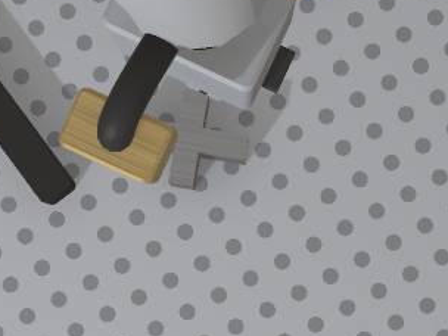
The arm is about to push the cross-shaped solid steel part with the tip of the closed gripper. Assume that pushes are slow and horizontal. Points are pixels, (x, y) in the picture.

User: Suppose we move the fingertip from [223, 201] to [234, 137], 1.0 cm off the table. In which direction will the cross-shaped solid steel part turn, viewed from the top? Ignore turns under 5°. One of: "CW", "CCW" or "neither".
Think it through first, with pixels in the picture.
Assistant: In the picture, it goes mostly up.
The center of mass is at [189, 141].
The push's line passes right of the center of mass.
Pushing up, right of the center of mass, turns it counterclockwise.
Answer: CCW
